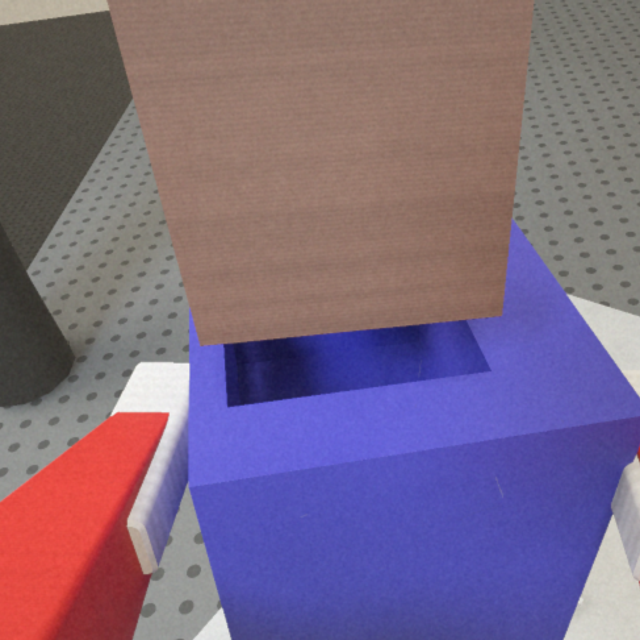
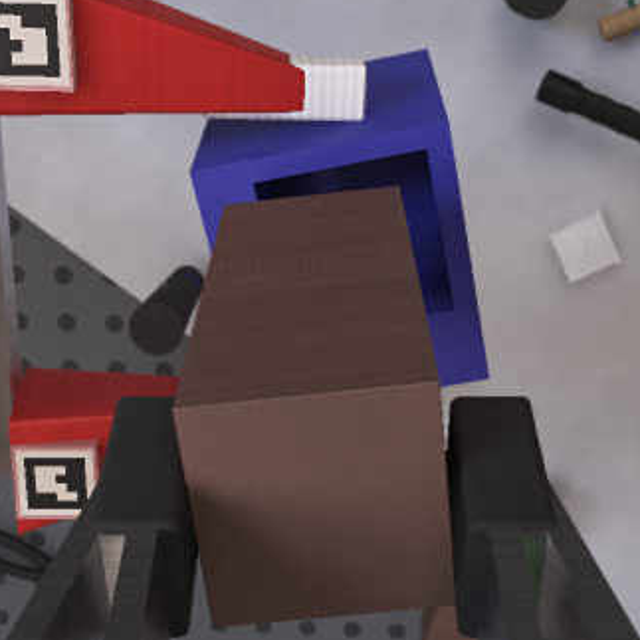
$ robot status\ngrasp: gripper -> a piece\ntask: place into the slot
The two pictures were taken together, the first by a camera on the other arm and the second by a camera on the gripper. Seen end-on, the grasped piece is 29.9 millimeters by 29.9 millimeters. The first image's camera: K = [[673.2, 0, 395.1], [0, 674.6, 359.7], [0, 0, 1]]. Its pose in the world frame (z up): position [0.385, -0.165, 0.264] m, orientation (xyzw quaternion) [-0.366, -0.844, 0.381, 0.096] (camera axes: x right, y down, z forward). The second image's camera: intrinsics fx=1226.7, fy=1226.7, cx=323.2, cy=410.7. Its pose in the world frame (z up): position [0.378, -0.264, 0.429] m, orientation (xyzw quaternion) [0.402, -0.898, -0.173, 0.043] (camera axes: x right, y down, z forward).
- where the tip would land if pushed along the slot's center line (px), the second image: (322, 251)
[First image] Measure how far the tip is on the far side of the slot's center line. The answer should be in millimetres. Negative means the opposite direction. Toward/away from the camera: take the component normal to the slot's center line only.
-6.3
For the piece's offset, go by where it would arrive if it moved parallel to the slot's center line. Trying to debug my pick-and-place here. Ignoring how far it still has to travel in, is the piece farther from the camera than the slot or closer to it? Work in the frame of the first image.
Closer
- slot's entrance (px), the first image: (342, 309)
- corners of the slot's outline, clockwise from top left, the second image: (252, 183), (427, 148), (454, 309), (290, 339)
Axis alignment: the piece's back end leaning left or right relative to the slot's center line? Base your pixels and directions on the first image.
left
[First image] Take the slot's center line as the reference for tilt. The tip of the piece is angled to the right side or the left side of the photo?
It is angled to the right side.
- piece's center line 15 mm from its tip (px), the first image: (332, 124)
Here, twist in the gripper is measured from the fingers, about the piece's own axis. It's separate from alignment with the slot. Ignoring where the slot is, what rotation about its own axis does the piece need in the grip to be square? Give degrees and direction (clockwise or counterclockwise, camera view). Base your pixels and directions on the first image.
6° clockwise
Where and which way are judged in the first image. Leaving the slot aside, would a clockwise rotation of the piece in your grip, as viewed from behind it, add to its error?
No
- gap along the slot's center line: 12.8 mm
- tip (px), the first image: (342, 253)
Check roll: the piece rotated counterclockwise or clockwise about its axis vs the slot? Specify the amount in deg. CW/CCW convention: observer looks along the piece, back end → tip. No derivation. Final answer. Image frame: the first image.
5 degrees clockwise
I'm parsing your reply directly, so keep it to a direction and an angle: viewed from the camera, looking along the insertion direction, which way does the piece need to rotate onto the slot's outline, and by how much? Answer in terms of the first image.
counterclockwise 5°
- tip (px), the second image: (321, 277)
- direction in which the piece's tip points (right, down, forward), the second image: [0.00, -0.43, 0.90]
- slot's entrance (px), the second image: (356, 248)
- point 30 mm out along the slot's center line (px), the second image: (358, 314)
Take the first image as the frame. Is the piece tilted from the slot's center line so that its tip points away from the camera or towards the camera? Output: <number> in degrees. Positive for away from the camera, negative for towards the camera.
-1
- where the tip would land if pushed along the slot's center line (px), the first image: (345, 338)
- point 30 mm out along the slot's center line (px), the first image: (334, 80)
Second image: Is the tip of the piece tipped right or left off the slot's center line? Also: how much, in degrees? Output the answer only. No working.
1 degree left
